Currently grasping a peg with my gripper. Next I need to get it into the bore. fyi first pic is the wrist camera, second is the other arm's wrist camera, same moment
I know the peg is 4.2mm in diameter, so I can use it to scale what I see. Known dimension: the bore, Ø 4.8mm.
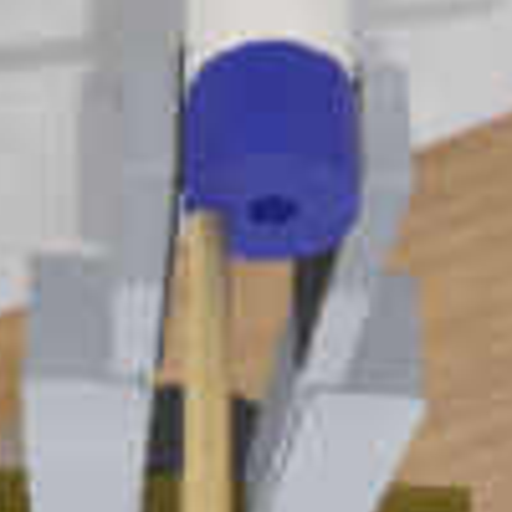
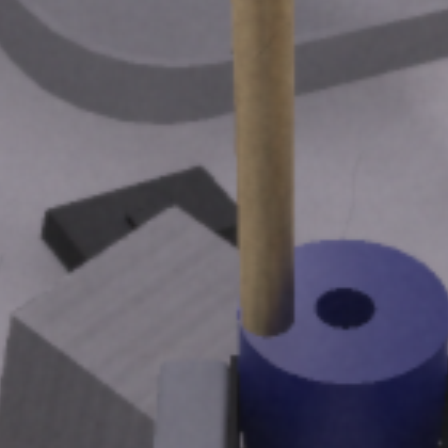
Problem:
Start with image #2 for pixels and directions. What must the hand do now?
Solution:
Move the peg 6 mm right and 2 mm to the far side. Then slide it straight in.
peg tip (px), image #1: (208, 220)
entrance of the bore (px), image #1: (272, 211)
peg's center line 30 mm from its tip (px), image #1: (206, 498)
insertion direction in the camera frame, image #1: [0.00, -0.93, 0.36]
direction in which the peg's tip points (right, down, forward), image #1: [0.01, -0.93, 0.37]
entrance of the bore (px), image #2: (344, 308)
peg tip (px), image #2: (267, 322)
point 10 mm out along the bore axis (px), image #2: (348, 209)
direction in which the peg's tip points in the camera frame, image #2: [0.01, 0.73, 0.68]
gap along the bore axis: 0 mm
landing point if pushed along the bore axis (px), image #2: (268, 323)
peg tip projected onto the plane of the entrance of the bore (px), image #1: (208, 219)
